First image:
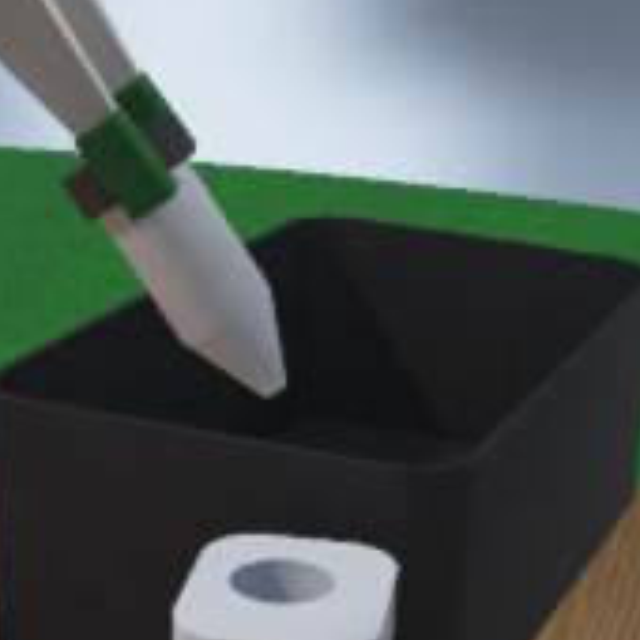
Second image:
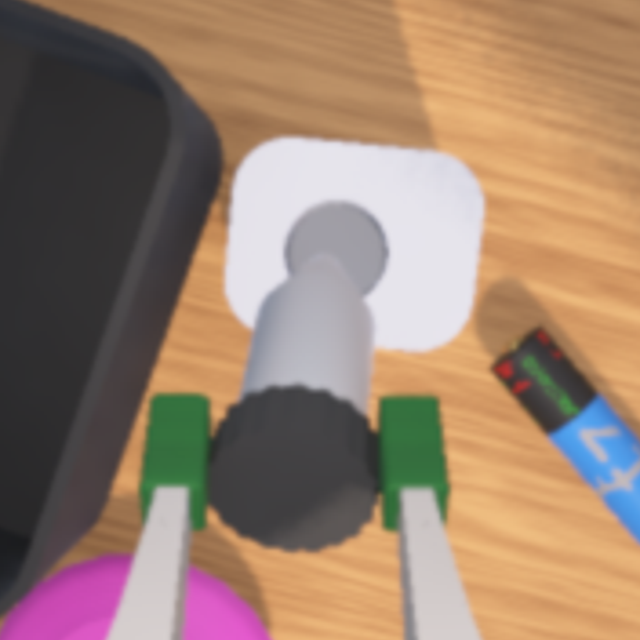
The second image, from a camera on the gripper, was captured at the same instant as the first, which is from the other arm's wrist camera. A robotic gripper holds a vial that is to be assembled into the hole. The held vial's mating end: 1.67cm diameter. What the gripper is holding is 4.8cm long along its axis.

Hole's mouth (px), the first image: [282, 581]
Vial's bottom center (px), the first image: [275, 390]
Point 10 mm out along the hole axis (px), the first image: [284, 527]
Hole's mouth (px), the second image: [336, 252]
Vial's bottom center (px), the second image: [324, 265]
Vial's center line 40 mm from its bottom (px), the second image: [297, 449]
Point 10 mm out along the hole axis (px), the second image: [335, 252]
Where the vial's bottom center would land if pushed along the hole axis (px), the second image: [327, 266]
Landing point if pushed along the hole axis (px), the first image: [269, 576]

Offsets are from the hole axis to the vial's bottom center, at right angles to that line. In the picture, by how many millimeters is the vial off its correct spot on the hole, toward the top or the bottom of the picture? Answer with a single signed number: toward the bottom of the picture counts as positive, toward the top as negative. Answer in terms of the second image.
+2 mm

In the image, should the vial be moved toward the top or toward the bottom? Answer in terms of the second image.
Top

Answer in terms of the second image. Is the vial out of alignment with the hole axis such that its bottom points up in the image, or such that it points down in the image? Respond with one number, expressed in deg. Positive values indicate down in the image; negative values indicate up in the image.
-34

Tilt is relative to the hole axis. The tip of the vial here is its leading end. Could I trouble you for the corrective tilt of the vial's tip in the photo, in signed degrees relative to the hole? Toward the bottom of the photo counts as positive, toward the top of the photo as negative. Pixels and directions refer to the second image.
+34°

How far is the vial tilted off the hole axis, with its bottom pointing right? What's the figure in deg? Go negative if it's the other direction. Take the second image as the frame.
+4

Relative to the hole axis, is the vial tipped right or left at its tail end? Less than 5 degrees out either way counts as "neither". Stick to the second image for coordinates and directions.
neither

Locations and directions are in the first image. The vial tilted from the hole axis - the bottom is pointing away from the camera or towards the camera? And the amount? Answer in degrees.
Towards, 6 degrees

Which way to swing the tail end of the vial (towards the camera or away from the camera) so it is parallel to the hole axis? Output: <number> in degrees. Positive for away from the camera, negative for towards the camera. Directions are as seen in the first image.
-6
